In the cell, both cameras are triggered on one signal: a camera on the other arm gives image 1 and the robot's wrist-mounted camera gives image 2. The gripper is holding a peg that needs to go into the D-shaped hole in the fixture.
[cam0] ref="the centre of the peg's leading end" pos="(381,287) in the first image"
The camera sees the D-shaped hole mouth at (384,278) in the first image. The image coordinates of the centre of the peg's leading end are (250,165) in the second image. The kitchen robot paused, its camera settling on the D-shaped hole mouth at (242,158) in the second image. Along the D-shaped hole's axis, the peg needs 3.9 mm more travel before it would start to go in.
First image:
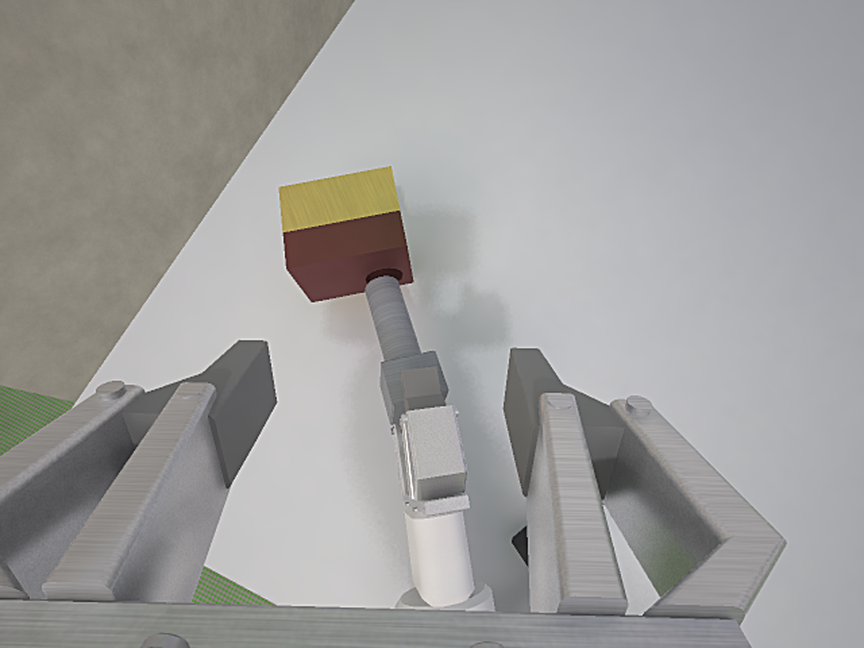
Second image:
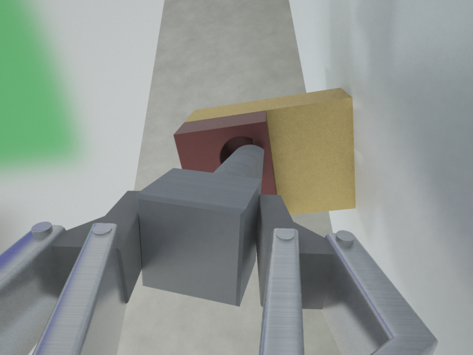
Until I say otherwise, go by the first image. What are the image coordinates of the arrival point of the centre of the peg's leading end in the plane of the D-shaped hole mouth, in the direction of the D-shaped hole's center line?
(380,281)

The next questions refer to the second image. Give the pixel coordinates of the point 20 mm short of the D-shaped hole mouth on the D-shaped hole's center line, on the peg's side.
(239,173)

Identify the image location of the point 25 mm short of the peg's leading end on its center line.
(239,181)

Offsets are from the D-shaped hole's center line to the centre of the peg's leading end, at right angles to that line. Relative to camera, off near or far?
Far

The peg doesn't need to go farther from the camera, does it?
No, it doesn't.

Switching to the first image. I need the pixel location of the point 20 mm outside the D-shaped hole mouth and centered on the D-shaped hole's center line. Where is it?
(389,306)

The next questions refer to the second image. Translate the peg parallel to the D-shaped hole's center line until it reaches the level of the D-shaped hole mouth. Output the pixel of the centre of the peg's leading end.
(251,162)

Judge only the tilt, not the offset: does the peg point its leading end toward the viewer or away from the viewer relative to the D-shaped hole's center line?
Away

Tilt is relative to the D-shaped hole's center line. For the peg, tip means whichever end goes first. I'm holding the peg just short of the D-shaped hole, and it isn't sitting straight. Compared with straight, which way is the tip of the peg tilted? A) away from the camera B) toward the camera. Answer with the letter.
A

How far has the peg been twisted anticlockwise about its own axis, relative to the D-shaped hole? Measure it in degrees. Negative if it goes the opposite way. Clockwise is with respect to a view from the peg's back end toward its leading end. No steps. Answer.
-11

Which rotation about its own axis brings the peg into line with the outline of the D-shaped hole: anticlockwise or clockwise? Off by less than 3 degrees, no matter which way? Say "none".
Anticlockwise

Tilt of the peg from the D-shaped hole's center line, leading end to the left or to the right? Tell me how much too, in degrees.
10 degrees right

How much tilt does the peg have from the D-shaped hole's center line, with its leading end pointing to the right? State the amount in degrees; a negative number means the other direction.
10

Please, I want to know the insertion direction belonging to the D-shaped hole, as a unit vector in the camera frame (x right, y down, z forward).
[0.09, -0.41, 0.91]

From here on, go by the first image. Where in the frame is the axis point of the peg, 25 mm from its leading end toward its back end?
(391,318)

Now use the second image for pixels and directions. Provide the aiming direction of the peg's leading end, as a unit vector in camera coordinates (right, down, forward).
[0.25, -0.32, 0.91]

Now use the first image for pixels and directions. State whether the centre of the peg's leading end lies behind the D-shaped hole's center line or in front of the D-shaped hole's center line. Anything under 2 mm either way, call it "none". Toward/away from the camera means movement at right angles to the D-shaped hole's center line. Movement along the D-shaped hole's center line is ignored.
Behind

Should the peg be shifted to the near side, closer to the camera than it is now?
Yes
